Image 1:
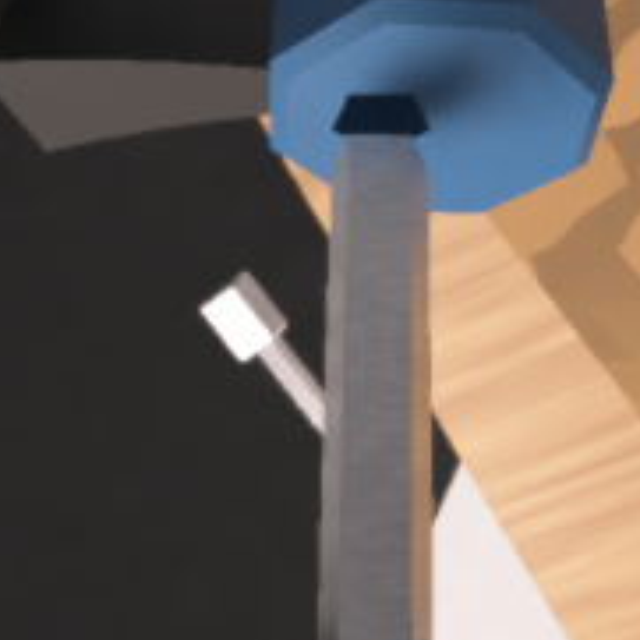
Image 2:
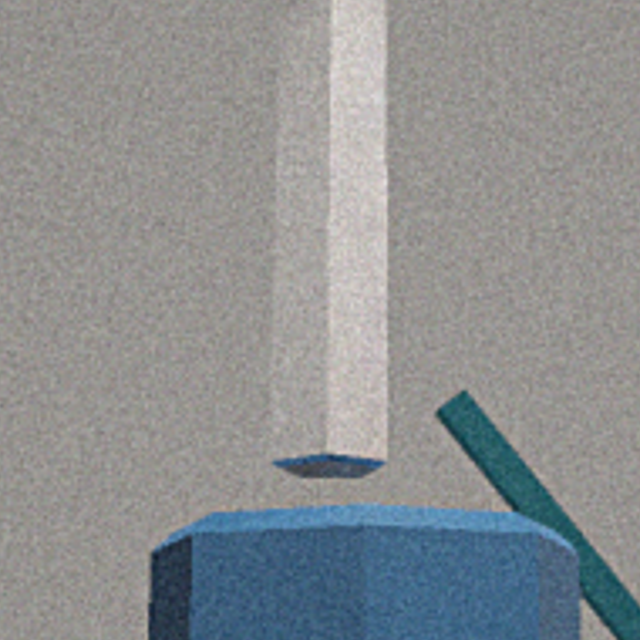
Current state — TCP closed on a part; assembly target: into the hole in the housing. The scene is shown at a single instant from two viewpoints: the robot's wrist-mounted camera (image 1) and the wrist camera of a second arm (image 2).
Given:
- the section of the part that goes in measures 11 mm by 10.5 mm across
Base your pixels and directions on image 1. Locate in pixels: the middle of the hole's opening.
[380, 120]

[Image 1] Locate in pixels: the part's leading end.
[380, 156]

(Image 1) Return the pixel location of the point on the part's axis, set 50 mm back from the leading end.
[376, 580]

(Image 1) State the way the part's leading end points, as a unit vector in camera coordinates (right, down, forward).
[0.00, -0.86, 0.50]

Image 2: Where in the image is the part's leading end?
[329, 470]

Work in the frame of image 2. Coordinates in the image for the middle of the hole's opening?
[330, 525]

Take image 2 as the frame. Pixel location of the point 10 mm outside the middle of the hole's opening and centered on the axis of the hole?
[330, 420]

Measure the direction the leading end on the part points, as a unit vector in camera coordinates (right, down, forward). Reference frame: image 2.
[0.00, 0.97, -0.25]

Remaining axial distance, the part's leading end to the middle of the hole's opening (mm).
5 mm

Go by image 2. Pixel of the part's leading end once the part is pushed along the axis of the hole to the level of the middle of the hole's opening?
[329, 525]

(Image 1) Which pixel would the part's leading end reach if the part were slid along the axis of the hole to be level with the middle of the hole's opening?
[380, 120]
